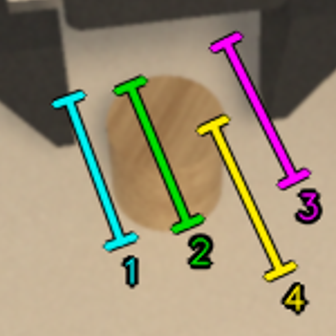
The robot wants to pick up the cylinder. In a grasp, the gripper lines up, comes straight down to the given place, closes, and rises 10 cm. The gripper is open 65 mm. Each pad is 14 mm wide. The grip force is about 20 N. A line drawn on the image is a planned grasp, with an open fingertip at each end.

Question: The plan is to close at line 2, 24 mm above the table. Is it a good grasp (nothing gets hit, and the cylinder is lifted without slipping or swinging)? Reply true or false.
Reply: true
